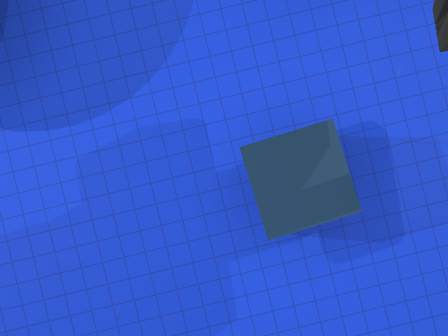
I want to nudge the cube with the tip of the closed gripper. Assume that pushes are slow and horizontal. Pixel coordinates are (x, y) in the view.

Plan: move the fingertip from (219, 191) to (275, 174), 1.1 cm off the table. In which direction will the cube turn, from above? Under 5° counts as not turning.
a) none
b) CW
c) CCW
b
